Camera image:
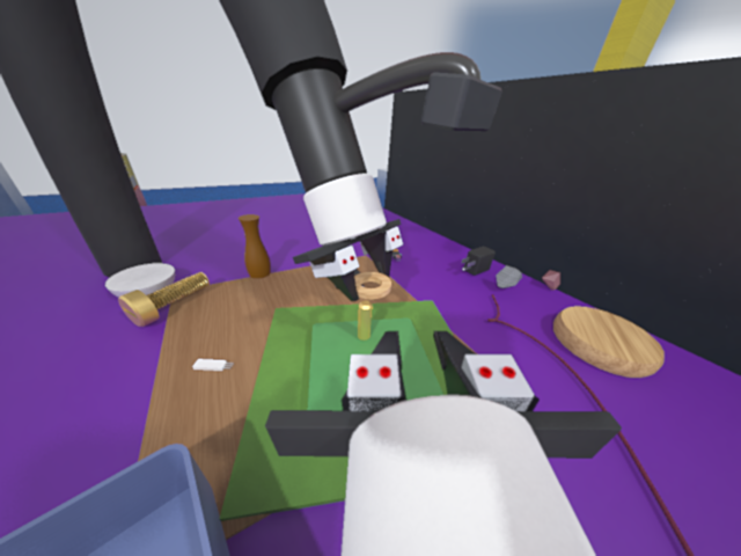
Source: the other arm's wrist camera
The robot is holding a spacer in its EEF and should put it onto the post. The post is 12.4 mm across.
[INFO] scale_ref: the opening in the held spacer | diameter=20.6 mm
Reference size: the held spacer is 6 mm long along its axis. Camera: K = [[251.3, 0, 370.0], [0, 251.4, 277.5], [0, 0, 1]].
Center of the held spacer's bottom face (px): (370, 287)
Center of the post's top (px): (365, 303)
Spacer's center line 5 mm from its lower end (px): (370, 282)
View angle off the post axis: 53°
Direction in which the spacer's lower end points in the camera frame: [-0.01, 0.85, 0.52]
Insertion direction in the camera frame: [-0.06, 0.85, 0.52]
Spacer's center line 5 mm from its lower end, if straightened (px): (371, 282)
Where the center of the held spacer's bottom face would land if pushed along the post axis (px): (369, 300)

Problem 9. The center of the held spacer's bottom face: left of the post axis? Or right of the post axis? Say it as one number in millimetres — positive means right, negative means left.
+3.8

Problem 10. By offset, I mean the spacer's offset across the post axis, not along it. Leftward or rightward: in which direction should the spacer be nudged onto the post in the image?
Leftward

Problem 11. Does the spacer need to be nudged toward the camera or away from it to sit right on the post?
Toward it
